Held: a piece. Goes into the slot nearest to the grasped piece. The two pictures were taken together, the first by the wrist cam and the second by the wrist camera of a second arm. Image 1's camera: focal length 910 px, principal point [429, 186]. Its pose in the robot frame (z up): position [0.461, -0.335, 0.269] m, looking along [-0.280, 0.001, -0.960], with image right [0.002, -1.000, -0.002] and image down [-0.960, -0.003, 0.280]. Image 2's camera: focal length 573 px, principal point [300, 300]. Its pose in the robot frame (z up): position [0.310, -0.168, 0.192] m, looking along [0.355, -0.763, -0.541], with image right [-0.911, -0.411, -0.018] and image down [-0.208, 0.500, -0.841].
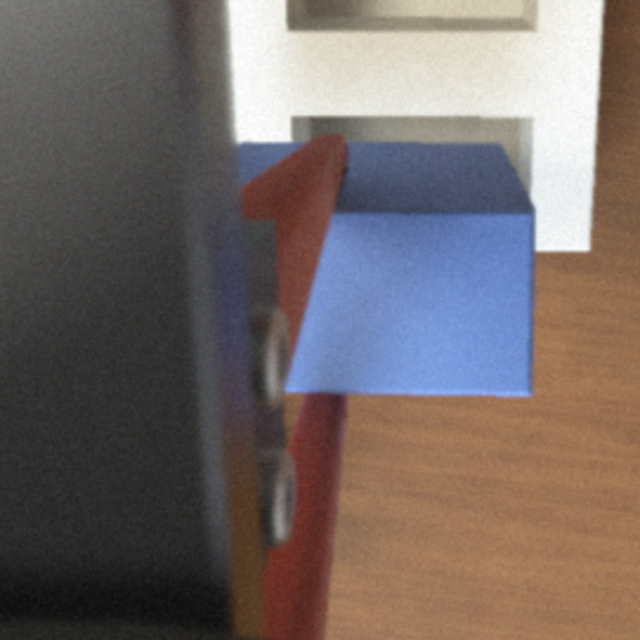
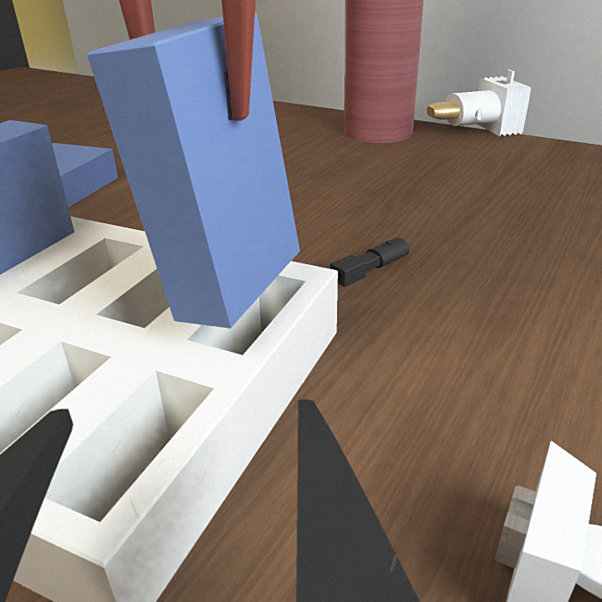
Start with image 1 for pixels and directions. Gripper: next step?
Swing the piece's tail end 3° right and 8° farther from the camera, pivoting on its tip. Move the piece 7.9 mm right and 3.3 mm closer to the camera. Then guide it straight in.
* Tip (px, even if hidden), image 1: [371, 195]
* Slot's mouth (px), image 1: [412, 166]
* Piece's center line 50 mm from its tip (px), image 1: [342, 241]
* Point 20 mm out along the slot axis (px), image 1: [410, 191]
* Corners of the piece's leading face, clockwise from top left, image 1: [246, 144], [497, 145], [495, 245], [248, 243]
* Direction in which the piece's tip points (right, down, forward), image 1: [0.03, -0.14, 0.99]
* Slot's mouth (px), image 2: [250, 308]
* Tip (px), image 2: [242, 285]
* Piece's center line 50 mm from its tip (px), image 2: [209, 151]
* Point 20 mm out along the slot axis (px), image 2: [247, 263]
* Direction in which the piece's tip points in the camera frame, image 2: [0.16, 0.85, 0.50]
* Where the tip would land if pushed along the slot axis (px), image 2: [245, 320]
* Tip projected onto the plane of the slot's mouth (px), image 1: [376, 175]
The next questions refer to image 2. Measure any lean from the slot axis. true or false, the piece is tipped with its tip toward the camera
true
